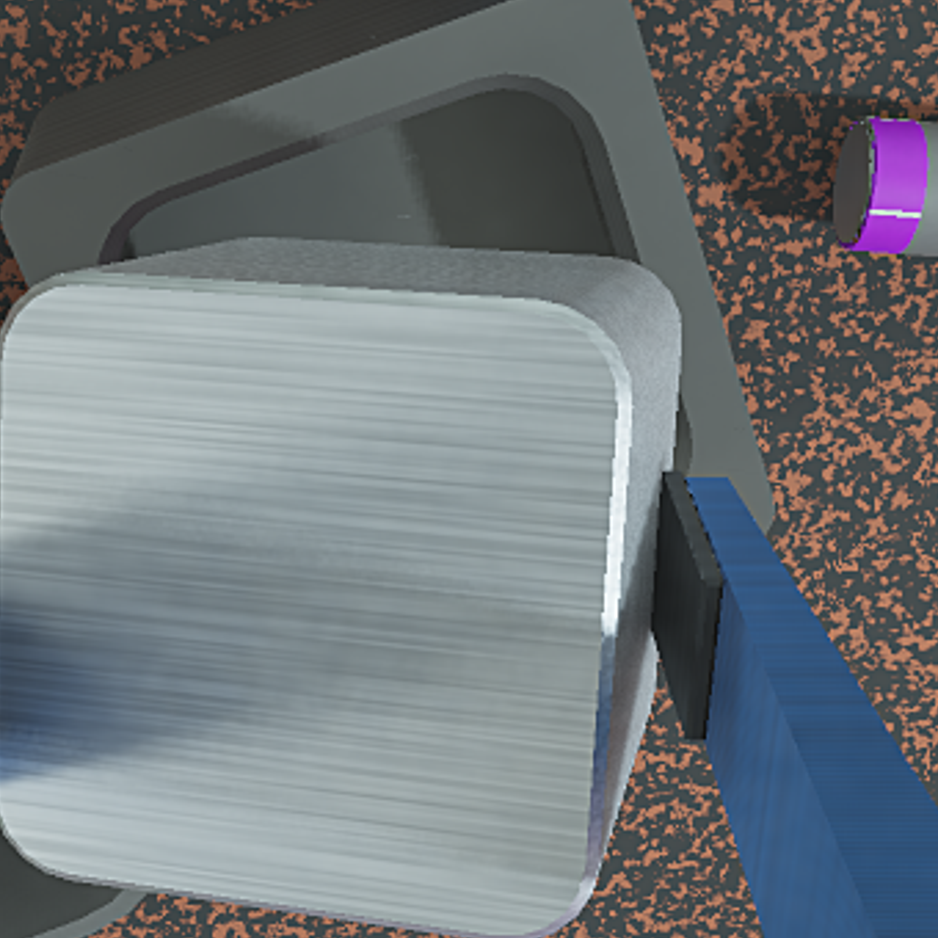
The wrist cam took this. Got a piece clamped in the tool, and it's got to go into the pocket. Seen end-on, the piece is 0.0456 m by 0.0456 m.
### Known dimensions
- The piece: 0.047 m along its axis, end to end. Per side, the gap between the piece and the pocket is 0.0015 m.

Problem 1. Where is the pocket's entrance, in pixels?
(399, 369)

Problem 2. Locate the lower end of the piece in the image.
(418, 493)

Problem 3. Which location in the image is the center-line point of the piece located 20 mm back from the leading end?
(371, 535)

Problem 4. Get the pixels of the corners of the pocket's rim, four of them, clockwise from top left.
(91, 234), (560, 70), (691, 496), (259, 630)

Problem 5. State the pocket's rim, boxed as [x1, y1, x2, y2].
[91, 70, 691, 630]

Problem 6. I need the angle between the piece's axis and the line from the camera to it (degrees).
15.2

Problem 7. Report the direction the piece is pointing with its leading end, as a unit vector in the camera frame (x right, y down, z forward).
[0.27, -0.17, 0.95]

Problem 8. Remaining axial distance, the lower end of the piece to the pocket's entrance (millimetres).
24.3 mm

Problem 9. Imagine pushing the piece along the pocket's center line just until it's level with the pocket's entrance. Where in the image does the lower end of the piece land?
(405, 387)

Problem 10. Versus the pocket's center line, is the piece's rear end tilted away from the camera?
No

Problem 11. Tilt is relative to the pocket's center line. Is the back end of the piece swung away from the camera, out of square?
No

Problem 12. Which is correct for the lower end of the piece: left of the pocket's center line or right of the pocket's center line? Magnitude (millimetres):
0.4 mm right

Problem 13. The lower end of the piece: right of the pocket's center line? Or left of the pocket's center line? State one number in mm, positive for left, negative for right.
-0.4

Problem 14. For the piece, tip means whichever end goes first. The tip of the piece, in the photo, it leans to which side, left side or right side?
right

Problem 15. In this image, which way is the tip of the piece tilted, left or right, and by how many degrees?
Right, 12.4 degrees

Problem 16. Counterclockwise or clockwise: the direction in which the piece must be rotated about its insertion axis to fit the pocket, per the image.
counterclockwise

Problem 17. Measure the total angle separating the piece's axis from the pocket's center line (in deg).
21.9
